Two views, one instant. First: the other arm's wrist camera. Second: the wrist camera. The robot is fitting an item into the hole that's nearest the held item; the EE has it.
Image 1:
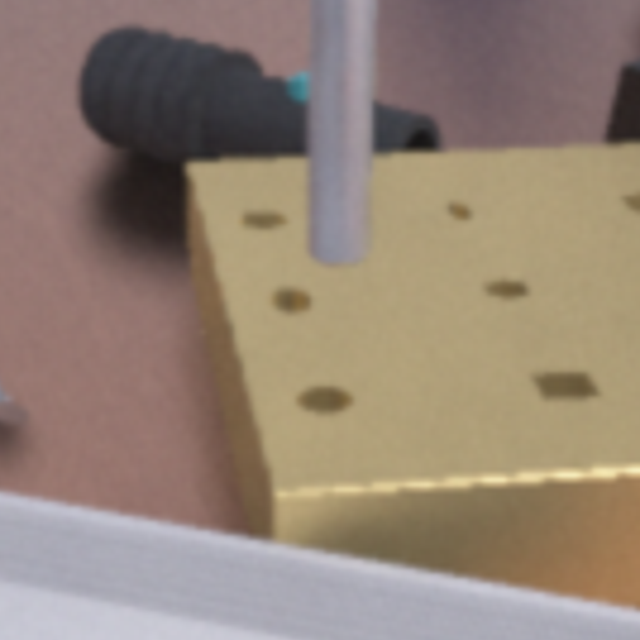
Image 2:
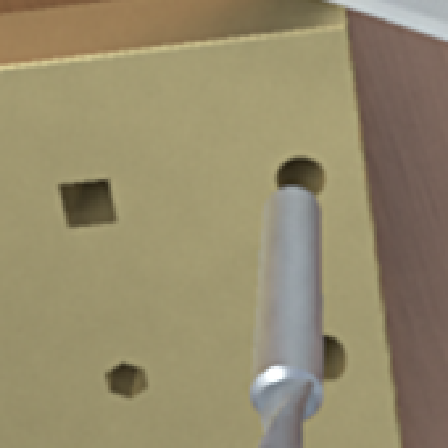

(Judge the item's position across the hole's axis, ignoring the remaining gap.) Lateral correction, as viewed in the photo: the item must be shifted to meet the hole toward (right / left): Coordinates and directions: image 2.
Right
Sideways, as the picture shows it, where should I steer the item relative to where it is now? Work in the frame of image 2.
Further right
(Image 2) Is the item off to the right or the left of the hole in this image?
The left
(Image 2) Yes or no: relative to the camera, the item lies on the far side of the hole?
No
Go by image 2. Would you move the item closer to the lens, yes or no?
No
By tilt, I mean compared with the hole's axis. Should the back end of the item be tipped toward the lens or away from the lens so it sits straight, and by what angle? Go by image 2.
Toward the lens, 2°
